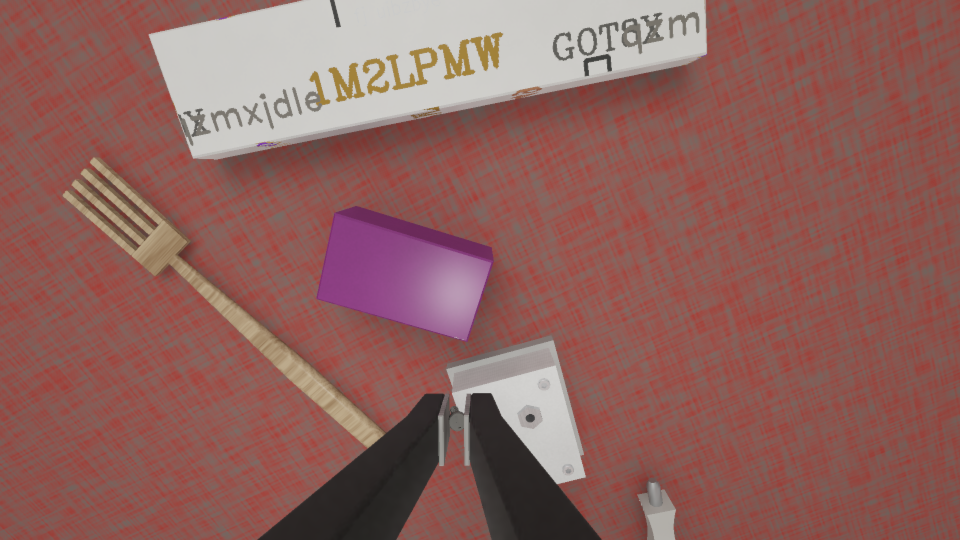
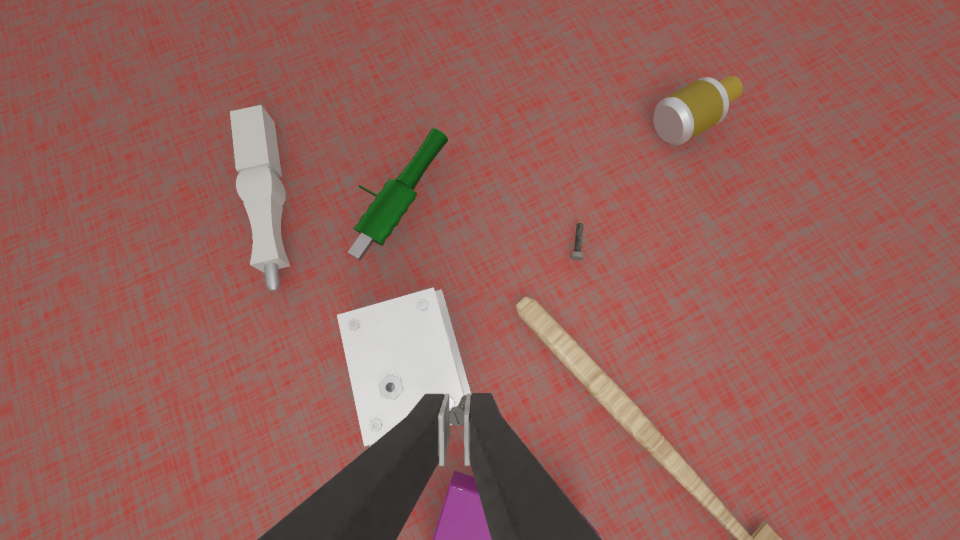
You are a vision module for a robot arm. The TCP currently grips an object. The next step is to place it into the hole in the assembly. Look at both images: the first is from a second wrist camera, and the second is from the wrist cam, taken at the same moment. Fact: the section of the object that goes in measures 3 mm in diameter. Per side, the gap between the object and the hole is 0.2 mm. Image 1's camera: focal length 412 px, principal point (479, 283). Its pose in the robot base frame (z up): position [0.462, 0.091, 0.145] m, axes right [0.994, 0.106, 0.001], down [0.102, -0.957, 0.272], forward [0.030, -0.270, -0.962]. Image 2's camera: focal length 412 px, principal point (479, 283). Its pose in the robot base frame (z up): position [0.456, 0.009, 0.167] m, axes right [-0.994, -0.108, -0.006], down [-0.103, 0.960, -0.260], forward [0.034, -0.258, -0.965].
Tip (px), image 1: (454, 410)

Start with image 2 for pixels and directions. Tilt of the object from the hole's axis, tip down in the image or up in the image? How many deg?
Up, 20°
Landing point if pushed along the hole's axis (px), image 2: (465, 398)
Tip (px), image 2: (465, 398)
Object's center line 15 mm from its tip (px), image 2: (457, 416)
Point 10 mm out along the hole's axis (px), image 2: (383, 386)

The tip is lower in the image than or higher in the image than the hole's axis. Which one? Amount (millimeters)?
Lower, 3.9 mm

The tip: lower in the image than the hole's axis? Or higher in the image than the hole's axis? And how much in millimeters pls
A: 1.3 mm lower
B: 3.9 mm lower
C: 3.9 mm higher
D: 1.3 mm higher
B

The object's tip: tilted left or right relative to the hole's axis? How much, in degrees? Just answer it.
Right, 7°

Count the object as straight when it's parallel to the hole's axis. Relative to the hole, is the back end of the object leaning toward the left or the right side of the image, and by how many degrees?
Toward the left side, 7 degrees
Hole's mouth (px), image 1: (530, 418)
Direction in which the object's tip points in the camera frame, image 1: [-0.13, 0.07, 0.99]
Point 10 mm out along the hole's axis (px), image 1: (534, 436)
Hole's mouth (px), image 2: (390, 387)
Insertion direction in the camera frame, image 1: [0.00, -0.27, 0.96]
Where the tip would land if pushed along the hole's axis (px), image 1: (454, 408)
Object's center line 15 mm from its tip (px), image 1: (457, 421)

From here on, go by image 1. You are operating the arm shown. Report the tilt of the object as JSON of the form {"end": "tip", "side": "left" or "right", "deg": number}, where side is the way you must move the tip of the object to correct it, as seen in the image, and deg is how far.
{"end": "tip", "side": "right", "deg": 8}

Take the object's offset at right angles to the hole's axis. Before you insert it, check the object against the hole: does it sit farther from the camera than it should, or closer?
Closer

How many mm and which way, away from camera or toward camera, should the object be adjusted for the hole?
5.3 mm away from the camera.
